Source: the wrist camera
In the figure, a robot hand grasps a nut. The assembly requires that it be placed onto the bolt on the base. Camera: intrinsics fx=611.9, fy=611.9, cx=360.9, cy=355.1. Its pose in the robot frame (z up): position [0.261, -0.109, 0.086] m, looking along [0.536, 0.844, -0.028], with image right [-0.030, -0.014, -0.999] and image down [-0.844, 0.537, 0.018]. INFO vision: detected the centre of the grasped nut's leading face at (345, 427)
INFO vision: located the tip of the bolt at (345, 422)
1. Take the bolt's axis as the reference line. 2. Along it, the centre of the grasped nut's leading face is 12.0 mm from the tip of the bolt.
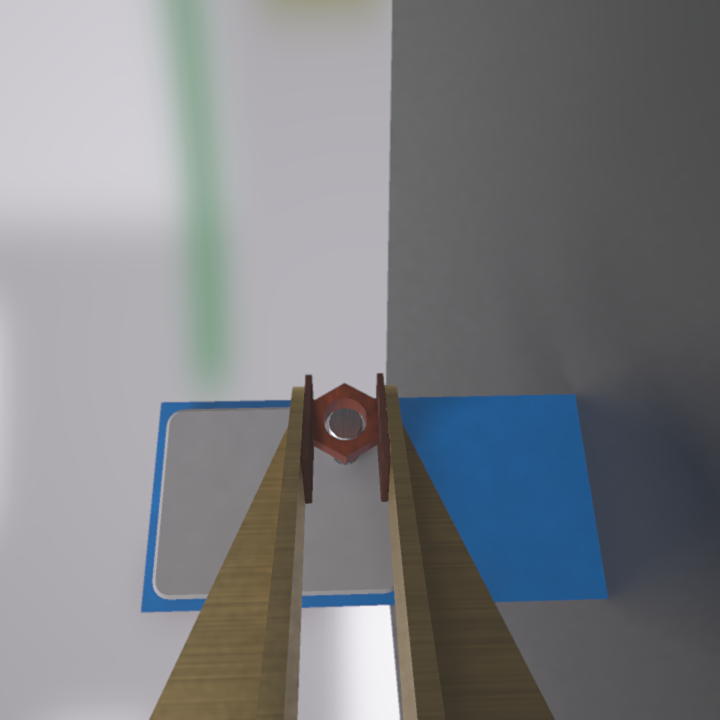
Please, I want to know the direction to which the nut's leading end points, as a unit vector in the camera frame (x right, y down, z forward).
[-0.02, 0.37, 0.93]
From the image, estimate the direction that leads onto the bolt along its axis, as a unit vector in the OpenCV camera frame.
[-0.02, 0.37, 0.93]
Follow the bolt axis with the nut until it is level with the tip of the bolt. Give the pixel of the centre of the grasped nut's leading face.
(345, 441)
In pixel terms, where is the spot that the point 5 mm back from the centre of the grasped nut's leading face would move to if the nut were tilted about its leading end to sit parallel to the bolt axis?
(345, 421)
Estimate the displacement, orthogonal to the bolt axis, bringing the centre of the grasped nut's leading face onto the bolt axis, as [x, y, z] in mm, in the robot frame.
[4.2, -0.8, 0.0]
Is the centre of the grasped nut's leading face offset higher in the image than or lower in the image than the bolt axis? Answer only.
Lower
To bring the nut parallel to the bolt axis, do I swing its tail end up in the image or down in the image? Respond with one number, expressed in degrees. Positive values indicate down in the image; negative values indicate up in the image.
0.0
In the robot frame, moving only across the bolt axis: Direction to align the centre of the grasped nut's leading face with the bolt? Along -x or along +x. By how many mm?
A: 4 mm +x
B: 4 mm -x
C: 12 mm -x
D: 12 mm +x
A
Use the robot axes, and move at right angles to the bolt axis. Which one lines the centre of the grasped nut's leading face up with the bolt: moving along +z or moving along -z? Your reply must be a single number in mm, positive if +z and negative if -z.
0
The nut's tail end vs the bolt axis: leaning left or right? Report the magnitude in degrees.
0.0 degrees
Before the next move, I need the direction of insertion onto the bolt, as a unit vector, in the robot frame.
[0.19, 0.98, 0.00]
